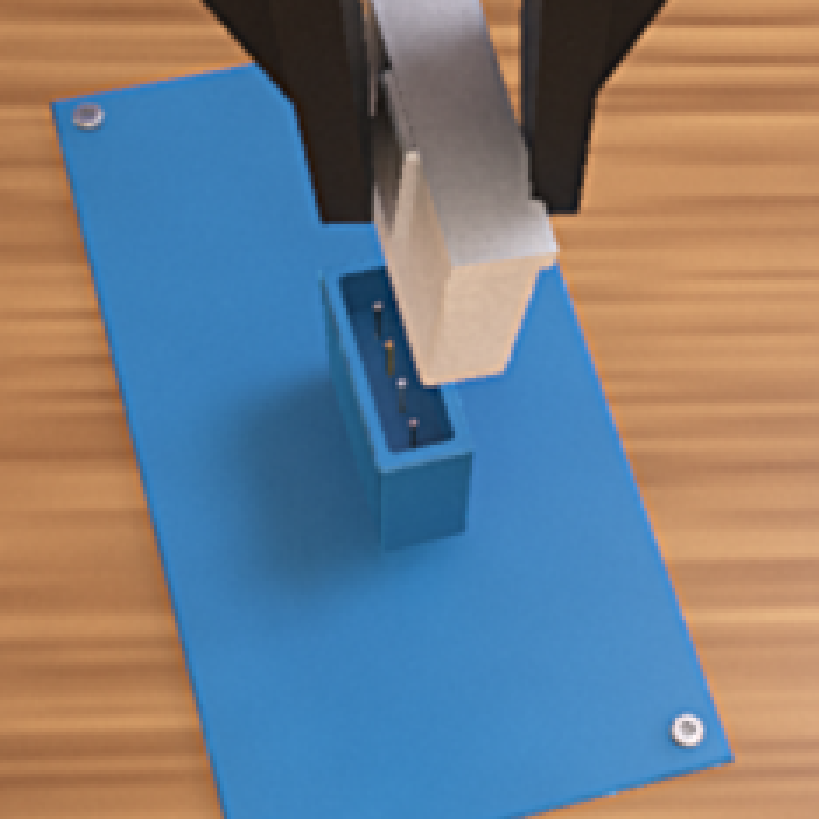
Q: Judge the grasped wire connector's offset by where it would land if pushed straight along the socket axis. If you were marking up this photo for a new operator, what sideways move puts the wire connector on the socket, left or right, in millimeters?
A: Left, 4 mm
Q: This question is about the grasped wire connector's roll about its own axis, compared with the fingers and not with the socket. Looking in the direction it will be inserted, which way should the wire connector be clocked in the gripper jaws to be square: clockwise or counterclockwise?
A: Clockwise
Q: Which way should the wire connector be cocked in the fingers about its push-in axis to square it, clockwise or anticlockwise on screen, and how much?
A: clockwise, 14°
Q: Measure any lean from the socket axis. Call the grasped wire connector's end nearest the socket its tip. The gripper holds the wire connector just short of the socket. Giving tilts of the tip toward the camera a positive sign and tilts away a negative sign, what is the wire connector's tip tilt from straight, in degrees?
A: -4°
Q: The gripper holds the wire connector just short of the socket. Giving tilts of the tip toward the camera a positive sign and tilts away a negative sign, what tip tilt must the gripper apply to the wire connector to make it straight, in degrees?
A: +4°
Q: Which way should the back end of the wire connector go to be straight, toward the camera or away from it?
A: Away from the camera, by 4°.
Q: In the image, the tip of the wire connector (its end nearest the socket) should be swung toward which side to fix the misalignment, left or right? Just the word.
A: right
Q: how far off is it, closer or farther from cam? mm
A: closer, 14 mm
